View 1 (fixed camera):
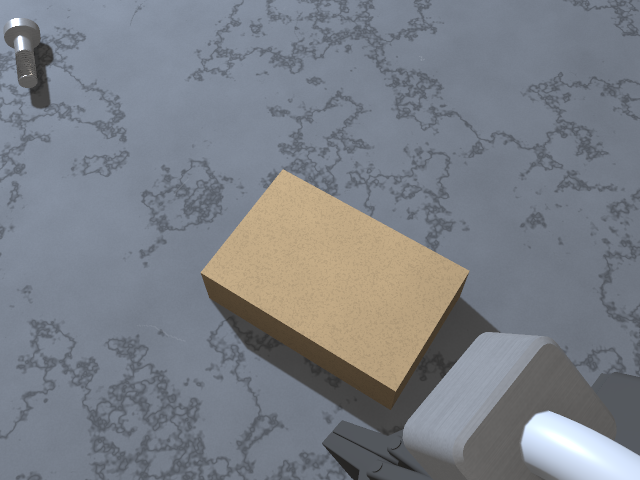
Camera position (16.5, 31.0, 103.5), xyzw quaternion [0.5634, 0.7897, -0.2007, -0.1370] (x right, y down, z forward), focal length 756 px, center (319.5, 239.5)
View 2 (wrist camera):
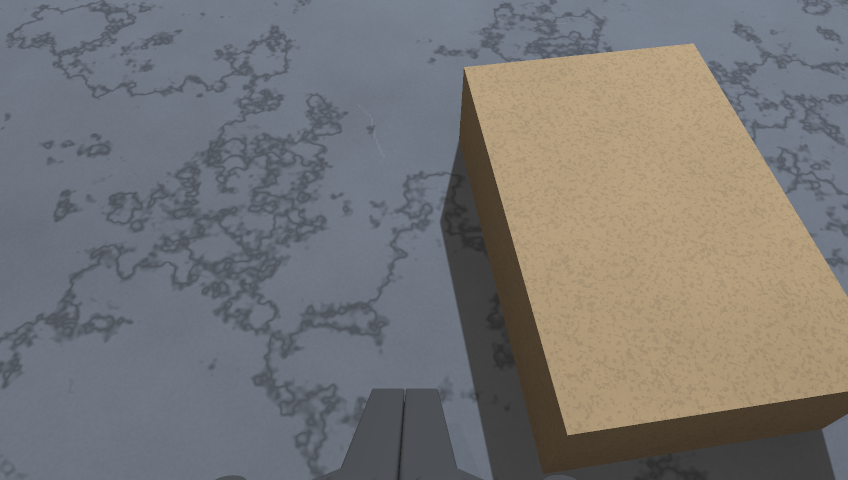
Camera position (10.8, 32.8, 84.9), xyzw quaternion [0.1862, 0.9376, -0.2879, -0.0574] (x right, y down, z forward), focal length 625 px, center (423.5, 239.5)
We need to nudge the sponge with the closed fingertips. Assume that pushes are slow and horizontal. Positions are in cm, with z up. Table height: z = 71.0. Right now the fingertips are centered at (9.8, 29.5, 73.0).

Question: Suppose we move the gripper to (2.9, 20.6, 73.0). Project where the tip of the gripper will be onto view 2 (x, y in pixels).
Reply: (514, 59)

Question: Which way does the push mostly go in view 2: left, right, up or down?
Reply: up

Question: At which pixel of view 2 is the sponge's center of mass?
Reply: (627, 232)

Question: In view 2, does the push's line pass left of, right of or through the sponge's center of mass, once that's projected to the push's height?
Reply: Left of it

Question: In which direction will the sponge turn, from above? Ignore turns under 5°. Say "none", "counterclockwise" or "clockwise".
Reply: clockwise
